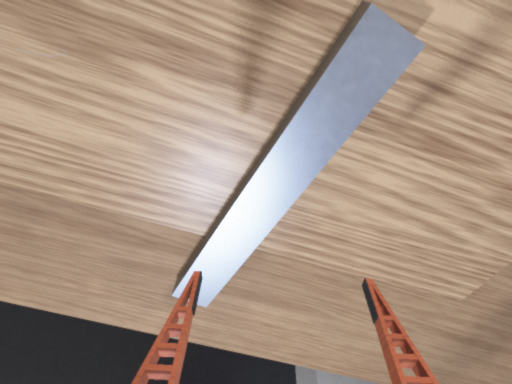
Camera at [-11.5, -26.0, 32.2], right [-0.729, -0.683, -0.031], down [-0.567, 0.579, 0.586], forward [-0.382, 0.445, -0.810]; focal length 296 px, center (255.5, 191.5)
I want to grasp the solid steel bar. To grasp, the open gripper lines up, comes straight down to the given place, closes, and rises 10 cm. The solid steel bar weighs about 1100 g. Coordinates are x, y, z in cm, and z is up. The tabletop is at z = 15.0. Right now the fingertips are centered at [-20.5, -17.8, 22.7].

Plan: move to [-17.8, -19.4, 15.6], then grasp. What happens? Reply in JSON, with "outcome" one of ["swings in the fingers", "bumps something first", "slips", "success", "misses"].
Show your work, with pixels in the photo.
Open fingertips: [203, 152] and [329, 157]
Their height above the table: 0.6 cm
Way in: clear.
The fingers overlap it by 1.1 cm from their tips.
Width at the pads: 3.8 cm
Once gripped, the pads press on it about 25° from head-on.
Weight: about 1100 g
Center of mass: [260, 201], 3.9 cm horizontally from the middle of where it's gripped
That's more twist than the pads can resist.
Answer: {"outcome": "swings in the fingers"}
